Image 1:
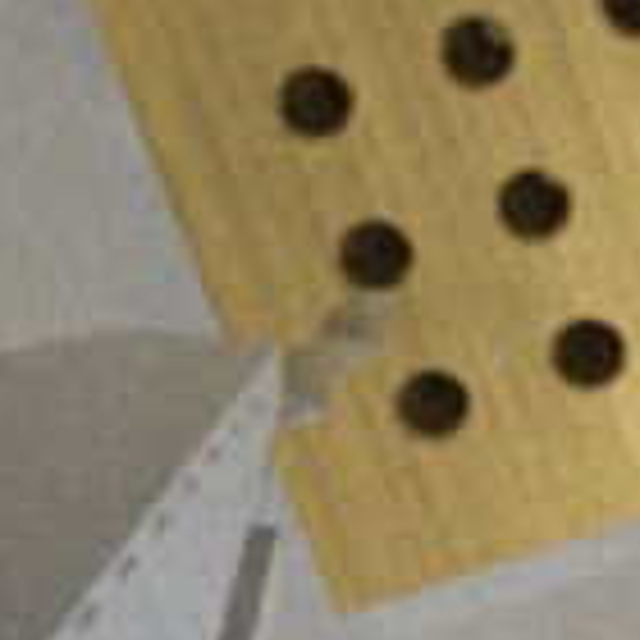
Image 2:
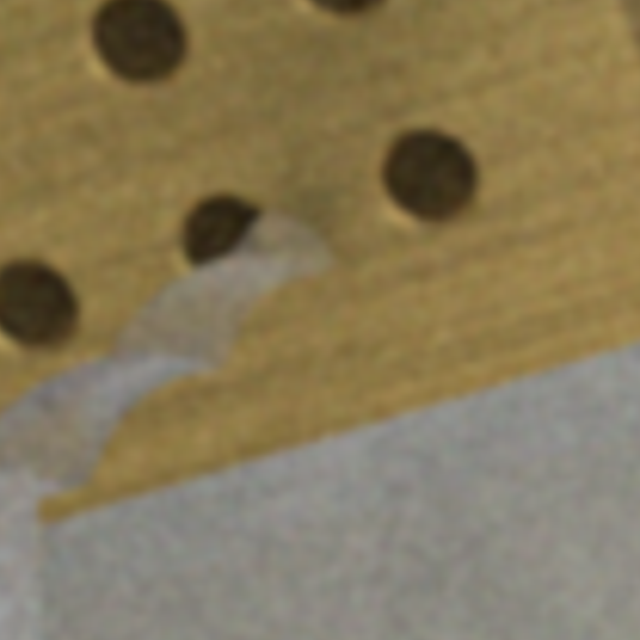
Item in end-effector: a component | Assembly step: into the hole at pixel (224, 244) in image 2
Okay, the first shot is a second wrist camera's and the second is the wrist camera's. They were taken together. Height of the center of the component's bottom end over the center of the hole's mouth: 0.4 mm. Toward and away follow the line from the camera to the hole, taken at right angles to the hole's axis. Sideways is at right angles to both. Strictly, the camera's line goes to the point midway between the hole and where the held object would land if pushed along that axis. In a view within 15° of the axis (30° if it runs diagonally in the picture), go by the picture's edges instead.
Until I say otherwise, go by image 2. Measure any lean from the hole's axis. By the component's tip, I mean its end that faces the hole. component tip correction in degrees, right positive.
-4.4

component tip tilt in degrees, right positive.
4.4

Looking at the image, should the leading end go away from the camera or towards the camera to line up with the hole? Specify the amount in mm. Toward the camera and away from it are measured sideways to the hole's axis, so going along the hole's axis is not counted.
3 mm away

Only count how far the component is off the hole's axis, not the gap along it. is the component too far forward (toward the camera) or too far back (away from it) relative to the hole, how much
too far forward, 3 mm

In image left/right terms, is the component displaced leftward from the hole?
No

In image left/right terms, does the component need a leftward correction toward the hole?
Yes
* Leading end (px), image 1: [377, 314]
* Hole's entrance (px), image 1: [372, 257]
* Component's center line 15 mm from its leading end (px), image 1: [316, 374]
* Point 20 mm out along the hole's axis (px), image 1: [285, 360]
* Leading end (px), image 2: [297, 242]
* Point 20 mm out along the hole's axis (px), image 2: [63, 400]
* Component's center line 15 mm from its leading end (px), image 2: [160, 353]
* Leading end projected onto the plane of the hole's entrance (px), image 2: [299, 240]
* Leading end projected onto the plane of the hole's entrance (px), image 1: [378, 312]

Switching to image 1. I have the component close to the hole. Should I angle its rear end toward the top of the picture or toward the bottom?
Bottom
